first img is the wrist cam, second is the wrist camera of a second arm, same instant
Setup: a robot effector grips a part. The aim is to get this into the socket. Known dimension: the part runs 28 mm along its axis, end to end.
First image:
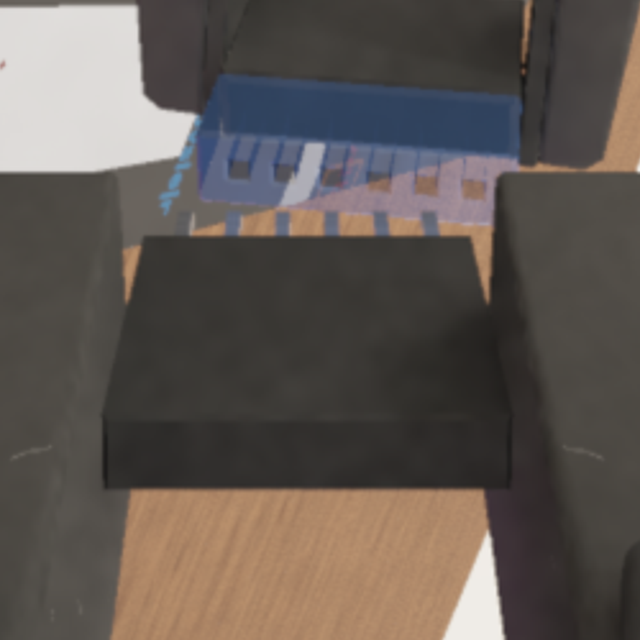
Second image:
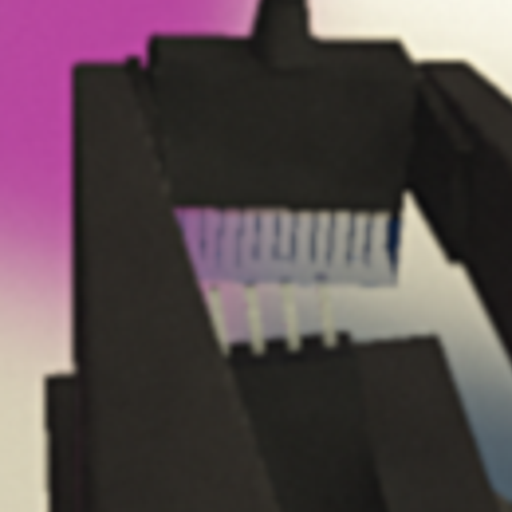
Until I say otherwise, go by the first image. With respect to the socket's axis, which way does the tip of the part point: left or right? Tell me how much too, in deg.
7° left
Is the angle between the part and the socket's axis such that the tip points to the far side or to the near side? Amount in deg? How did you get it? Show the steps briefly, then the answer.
If it were straight, the part would be seen about 39° from end-on
It's seen about 26° from end-on
Its back end leans 39 - 26 = 13° to the near side, so its tip points to the far side
Final answer: 13° to the far side
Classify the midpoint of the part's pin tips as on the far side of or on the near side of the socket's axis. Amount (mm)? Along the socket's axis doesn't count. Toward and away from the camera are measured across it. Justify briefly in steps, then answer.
The first image: tip at (307, 218), socket at (353, 181)
The second image: tip at (231, 286), socket at (265, 263)
Let g be the gap along the axis, d the offset away from the first image's camera, and s the offset to the right in the first image
s ≈ -2.7 mm
In the first image it looks 3.2 mm out along the axis: 0.6 g + 0.8 d + 0.02 s = 3.2
In the second image it looks 2.5 mm out along the axis: 0.77 g - 0.59 d - 0.24 s = 2.5
Solving: g = 3.5 mm, d = 1.4 mm
Final answer: 1.4 mm to the far side
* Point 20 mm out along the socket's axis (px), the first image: (311, 380)
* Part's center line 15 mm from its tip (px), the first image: (307, 327)
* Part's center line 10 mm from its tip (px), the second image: (245, 380)
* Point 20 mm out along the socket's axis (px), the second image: (253, 425)
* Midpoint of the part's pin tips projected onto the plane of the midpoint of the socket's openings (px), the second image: (233, 256)
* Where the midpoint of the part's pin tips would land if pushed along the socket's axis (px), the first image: (314, 188)
